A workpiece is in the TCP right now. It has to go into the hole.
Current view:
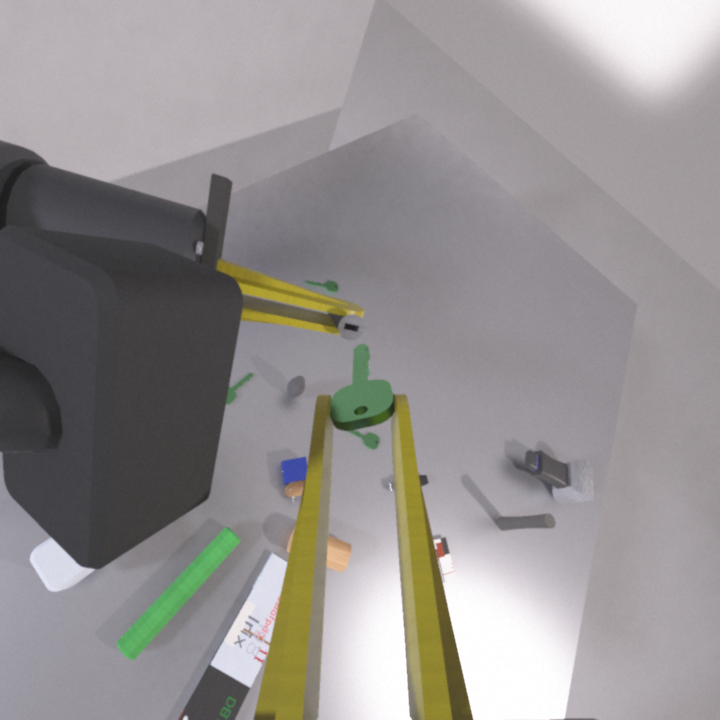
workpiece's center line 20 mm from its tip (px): [362, 371]
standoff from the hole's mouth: 20.3 mm

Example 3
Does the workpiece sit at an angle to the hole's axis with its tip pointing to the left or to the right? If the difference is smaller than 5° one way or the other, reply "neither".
right

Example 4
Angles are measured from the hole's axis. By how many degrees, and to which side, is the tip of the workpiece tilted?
14° to the right
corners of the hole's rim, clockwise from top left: [345, 322], [359, 326], [357, 331], [343, 329]
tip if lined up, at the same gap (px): [362, 343]

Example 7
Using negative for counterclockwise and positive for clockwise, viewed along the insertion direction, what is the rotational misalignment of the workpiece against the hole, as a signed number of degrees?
-32°

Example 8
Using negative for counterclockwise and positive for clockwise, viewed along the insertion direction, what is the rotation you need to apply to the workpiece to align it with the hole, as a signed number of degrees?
+32°

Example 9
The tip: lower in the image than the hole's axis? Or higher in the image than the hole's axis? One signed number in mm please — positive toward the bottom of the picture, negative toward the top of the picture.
1.4

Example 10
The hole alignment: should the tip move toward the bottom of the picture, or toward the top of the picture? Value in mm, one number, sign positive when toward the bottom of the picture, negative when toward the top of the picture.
-1.4
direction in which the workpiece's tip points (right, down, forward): [-0.01, -0.46, 0.89]
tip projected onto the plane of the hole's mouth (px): [350, 330]
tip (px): [362, 346]

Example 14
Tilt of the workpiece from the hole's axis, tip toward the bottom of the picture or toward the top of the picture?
up

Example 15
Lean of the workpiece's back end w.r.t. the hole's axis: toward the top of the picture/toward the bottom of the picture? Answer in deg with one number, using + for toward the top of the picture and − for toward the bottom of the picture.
-4
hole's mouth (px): [351, 327]

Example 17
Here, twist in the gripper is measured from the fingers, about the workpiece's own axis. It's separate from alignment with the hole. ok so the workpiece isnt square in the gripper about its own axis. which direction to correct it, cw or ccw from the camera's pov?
cw

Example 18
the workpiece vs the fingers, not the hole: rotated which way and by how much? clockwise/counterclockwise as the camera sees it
counterclockwise, 15°
